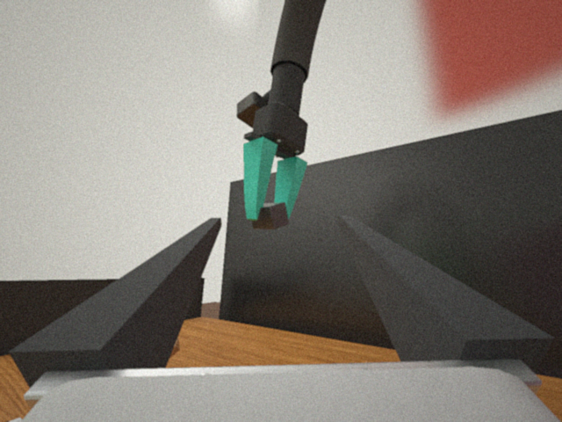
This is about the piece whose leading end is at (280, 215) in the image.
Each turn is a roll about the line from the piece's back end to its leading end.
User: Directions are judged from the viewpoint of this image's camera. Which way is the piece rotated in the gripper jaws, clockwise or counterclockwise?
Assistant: Counterclockwise
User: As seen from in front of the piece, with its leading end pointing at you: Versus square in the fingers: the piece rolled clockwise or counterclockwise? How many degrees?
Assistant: Counterclockwise, 25 deg
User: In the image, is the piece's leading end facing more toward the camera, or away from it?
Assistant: Toward
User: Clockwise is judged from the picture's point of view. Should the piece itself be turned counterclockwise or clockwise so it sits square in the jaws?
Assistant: Clockwise
